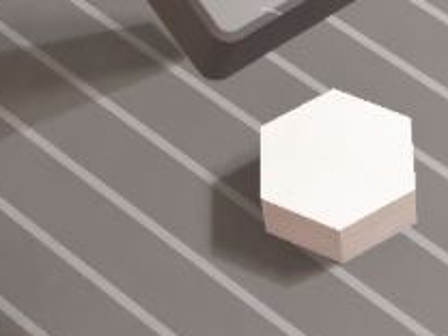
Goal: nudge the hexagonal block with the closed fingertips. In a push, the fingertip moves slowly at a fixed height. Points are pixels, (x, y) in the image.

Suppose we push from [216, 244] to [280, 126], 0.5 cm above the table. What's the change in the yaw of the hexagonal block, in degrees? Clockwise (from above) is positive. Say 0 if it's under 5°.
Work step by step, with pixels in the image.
In the image, it goes mostly up.
The center of mass is at [338, 174]. Projected to the push's height, it's at [338, 179].
The push's line passes left of the center of mass.
Pushing up, left of the center of mass, turns it clockwise.
Answer: 47
